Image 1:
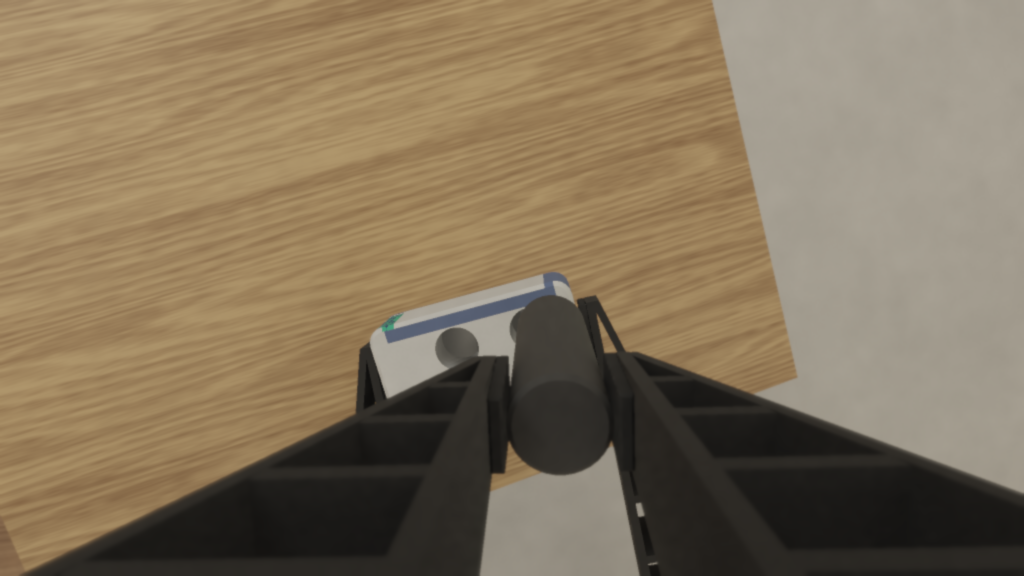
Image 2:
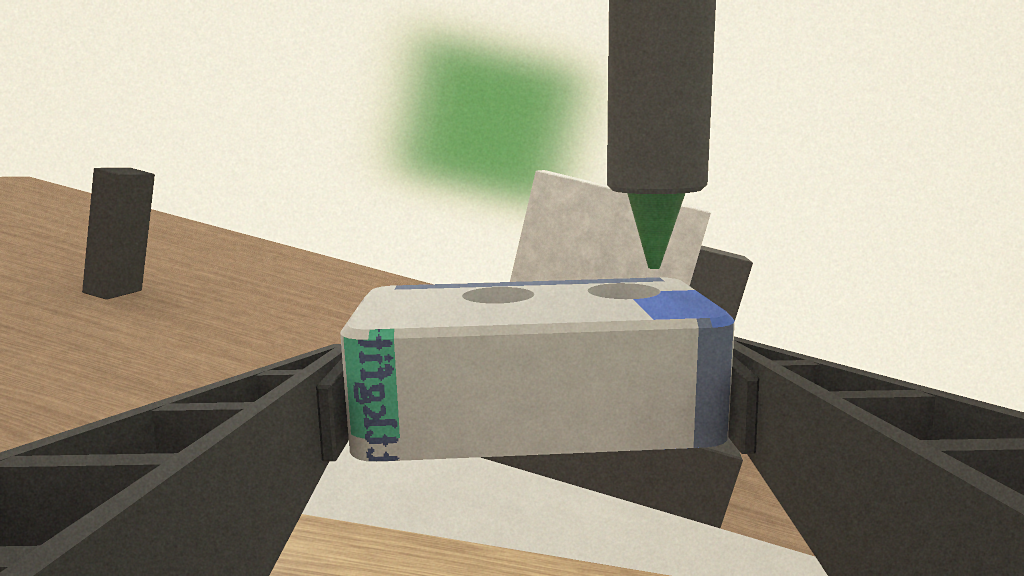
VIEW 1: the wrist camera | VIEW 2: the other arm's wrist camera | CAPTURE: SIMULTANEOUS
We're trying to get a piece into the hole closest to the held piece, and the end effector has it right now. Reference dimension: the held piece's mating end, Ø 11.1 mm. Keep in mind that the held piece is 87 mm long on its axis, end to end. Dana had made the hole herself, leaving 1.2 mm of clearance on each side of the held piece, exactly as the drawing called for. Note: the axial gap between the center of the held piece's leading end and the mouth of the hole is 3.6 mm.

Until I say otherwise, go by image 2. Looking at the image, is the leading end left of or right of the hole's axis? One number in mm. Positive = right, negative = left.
+5.6

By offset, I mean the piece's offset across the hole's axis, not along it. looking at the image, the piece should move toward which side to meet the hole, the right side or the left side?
the left side

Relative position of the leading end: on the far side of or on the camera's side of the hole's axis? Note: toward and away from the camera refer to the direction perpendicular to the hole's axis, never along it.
far side

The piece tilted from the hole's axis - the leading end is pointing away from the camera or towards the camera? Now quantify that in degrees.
away, 1 degree
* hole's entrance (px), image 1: x=531, y=329
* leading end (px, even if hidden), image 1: x=550, y=315
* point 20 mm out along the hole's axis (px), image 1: x=531, y=345
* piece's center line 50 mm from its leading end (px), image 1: x=554, y=363
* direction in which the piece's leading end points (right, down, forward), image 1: [0.04, -0.18, 0.98]
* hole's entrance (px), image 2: x=623, y=290
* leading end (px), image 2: x=654, y=267
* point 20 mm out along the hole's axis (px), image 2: x=625, y=184
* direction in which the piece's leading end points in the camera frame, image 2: [0.02, 0.97, 0.24]
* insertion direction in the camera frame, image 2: [0.02, 0.98, 0.22]
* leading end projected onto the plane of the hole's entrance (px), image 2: x=653, y=285
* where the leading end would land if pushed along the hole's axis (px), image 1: x=549, y=313

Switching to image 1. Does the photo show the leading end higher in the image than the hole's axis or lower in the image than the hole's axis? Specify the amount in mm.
higher, 5.0 mm

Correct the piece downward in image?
Yes
